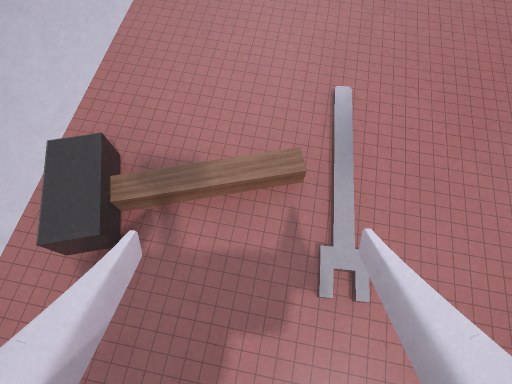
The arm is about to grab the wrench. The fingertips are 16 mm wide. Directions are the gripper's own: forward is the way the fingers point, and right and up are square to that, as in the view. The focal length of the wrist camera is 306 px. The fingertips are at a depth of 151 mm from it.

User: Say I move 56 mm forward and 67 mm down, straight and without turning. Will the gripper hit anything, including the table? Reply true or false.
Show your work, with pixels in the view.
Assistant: Path of the gripper's tip: (250, 241) to (252, 269)
Height above the table: 88 mm to 1 mm
After 74 mm, a finger hits the wrench at (331, 275).
Answer: true
